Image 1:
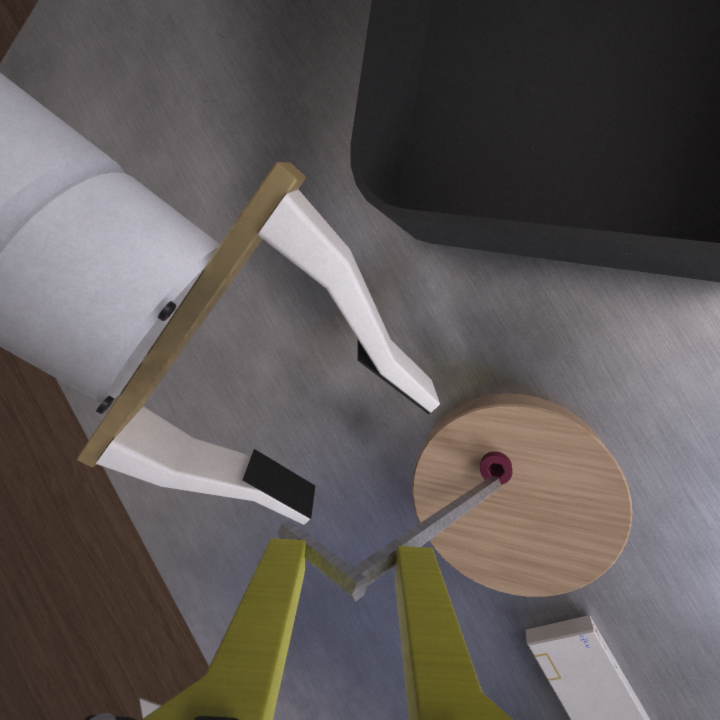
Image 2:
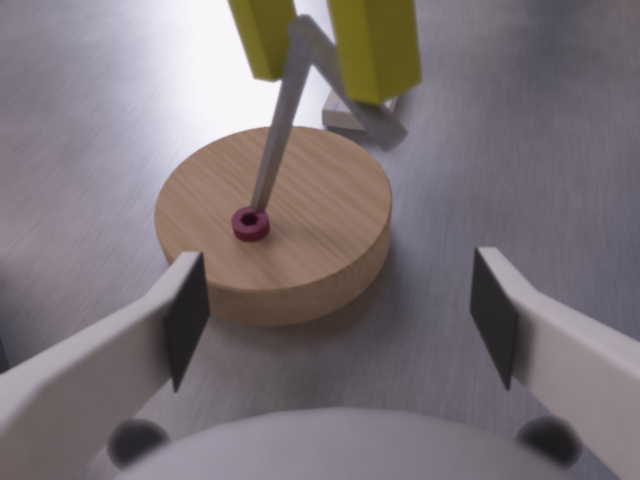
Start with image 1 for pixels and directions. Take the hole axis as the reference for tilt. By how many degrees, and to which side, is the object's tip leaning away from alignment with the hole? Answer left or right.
24.3 degrees, right

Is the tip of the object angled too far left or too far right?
Too far right

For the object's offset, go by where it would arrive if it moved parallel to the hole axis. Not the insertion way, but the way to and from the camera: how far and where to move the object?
3.5 mm closer to the camera

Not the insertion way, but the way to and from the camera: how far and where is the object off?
3.5 mm too far from the camera

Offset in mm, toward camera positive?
-3.5 mm

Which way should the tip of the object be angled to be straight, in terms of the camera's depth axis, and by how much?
Toward the camera, 3.7°
